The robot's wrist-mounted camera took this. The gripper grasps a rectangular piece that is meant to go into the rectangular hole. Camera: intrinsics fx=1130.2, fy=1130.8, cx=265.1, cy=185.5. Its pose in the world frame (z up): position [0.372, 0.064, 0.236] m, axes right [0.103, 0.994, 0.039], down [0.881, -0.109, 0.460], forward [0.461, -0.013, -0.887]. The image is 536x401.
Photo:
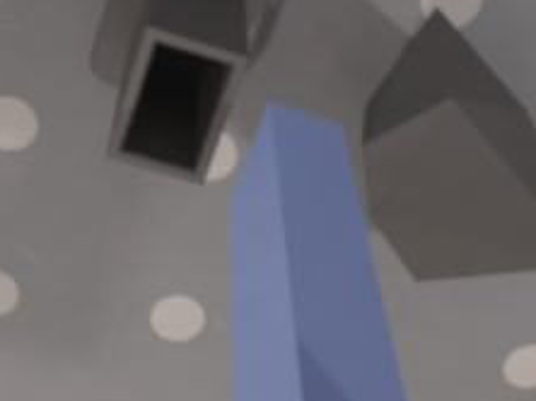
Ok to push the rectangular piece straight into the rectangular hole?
No. Shift the rectangular piece 18.6 mm left and 11.0 mm toward the camera. Then push it straight in.

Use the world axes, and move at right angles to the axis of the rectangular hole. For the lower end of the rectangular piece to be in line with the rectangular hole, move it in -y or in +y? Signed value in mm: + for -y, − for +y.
+17.5

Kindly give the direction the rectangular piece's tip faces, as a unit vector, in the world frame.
[0.00, 0.00, -1.00]

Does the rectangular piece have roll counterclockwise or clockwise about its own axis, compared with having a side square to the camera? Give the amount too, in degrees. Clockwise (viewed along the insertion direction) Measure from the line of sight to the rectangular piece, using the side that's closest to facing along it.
Clockwise, 27 degrees

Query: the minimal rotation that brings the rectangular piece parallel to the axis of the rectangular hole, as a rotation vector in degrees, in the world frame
[0, 0, 0]
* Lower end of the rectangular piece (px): (283, 163)
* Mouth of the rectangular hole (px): (176, 108)
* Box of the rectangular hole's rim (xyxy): [121, 41, 233, 172]
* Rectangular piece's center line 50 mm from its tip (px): (303, 322)
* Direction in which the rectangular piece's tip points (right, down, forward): [-0.04, -0.46, 0.89]
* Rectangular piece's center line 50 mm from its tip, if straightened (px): (302, 322)
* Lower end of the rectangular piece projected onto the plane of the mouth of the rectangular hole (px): (283, 162)
